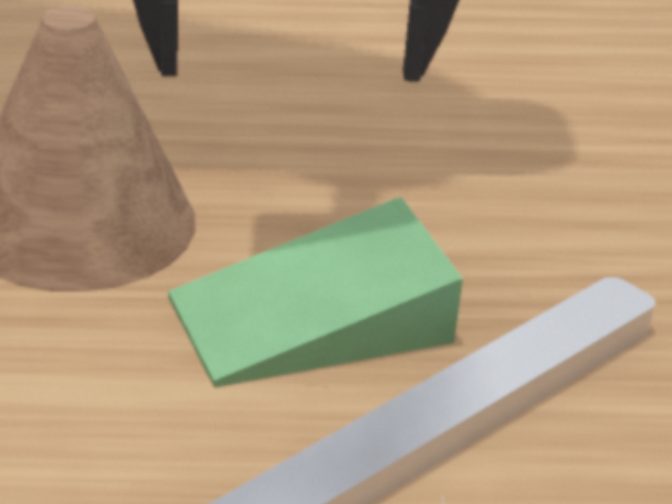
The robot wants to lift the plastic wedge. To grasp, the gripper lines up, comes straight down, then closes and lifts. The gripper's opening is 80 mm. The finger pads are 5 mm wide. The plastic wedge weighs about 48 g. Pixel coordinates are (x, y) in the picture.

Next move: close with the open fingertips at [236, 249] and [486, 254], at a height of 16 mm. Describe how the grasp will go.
It slips out of the fingers as they lift.
